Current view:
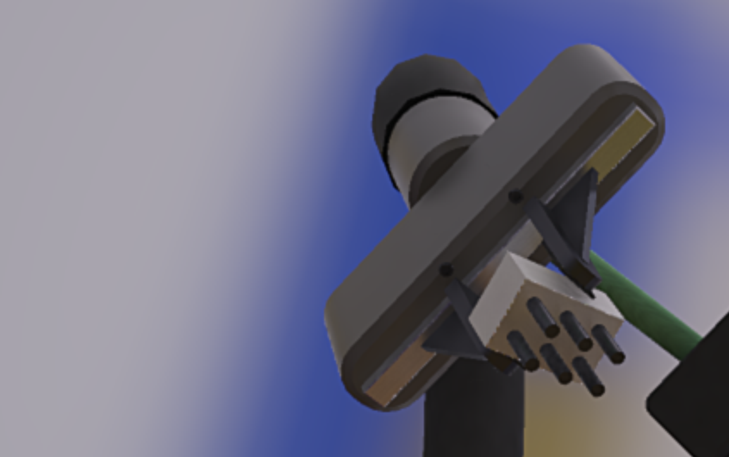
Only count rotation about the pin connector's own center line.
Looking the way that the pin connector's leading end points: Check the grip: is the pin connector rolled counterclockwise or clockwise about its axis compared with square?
clockwise
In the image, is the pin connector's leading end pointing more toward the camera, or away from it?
toward
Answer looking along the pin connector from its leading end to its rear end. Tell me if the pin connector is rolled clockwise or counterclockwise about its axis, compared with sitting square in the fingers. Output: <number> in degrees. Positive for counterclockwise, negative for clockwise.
15
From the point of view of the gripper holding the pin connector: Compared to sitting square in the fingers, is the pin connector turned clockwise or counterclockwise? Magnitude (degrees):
15° clockwise
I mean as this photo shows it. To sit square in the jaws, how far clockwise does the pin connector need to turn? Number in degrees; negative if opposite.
15
